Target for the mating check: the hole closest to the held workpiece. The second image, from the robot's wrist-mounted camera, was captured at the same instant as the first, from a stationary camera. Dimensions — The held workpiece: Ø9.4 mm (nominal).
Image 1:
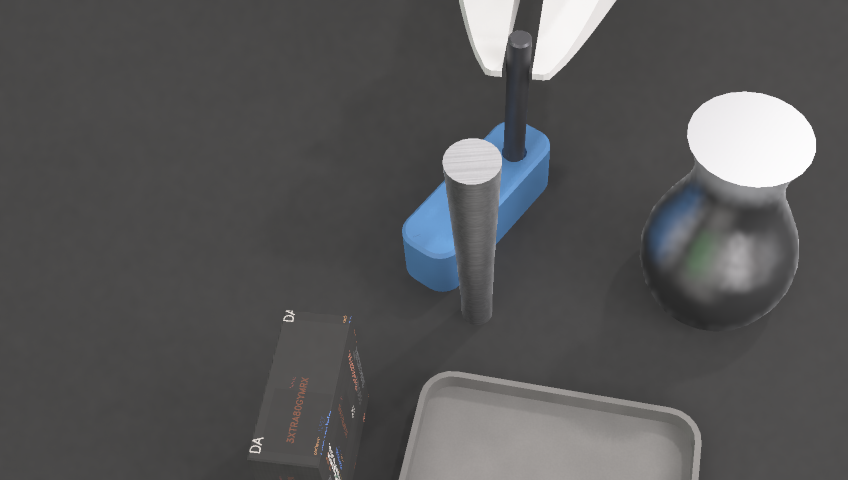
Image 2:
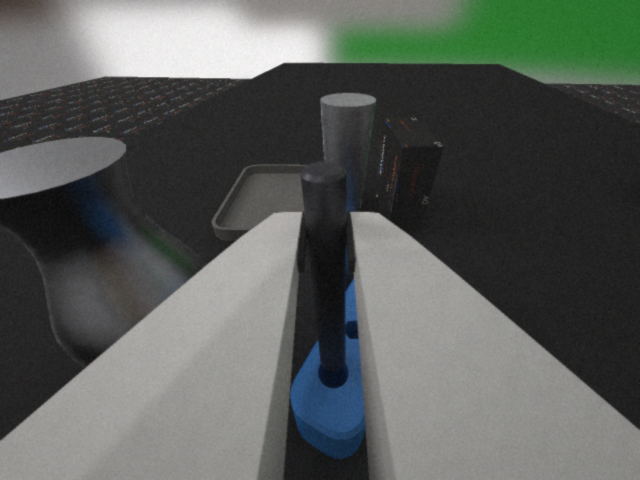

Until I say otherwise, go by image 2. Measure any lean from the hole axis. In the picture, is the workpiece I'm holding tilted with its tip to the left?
No

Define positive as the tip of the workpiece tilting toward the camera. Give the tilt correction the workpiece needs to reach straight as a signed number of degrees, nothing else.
-3

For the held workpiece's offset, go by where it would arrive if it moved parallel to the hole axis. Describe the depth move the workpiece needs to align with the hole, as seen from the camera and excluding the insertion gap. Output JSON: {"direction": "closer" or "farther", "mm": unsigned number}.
{"direction": "closer", "mm": 3.4}

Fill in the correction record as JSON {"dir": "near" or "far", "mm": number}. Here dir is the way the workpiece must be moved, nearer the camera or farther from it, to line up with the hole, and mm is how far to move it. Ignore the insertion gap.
{"dir": "near", "mm": 3.4}

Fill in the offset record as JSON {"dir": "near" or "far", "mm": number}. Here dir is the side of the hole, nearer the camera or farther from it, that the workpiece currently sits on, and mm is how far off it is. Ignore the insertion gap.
{"dir": "far", "mm": 3.4}
